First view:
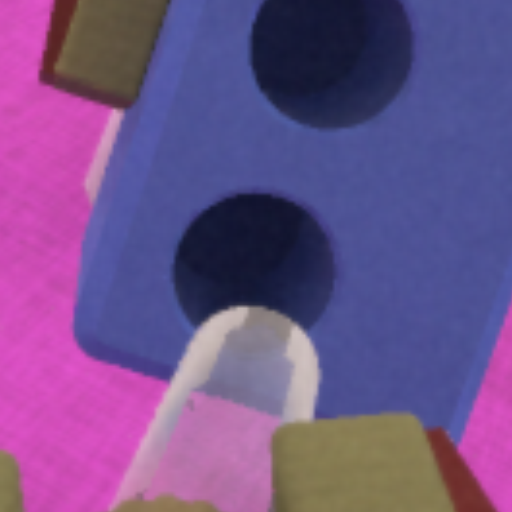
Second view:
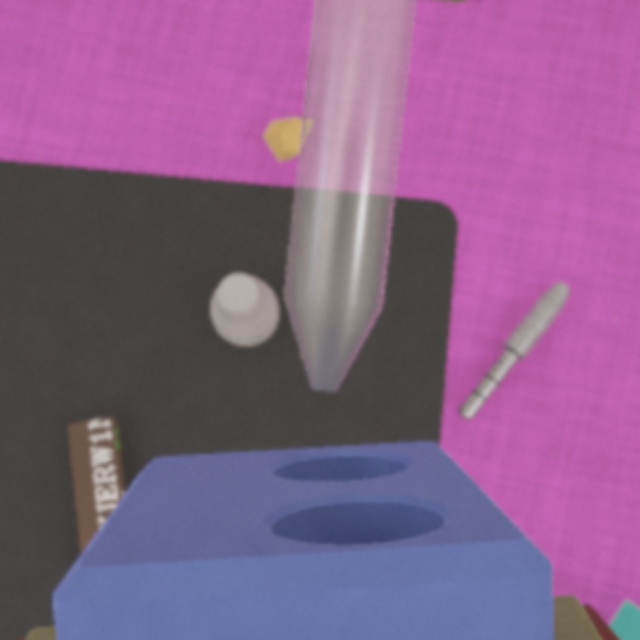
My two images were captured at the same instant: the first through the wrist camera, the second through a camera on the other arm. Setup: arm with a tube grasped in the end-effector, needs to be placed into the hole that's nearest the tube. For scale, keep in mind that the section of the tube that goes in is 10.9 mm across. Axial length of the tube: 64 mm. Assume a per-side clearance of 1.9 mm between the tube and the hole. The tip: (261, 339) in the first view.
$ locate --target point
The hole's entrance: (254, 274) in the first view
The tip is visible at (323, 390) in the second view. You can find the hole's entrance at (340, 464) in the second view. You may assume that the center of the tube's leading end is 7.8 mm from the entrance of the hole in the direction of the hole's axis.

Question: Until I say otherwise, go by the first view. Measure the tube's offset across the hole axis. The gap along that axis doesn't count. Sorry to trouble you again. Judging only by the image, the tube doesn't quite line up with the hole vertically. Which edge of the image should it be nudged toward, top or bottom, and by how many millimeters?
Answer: Top, 4 mm
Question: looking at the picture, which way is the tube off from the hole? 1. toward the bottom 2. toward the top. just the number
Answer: 1
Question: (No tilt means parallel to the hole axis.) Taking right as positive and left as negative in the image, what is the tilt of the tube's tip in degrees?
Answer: 10°
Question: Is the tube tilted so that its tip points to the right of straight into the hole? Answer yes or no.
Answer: yes
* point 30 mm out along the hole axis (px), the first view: (288, 366)
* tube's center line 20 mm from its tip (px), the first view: (238, 412)
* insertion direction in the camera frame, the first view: [-0.04, -0.11, 0.99]
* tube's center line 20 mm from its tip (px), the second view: (342, 210)
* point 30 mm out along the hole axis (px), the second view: (326, 183)
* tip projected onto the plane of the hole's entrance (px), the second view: (327, 458)
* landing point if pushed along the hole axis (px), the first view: (254, 317)
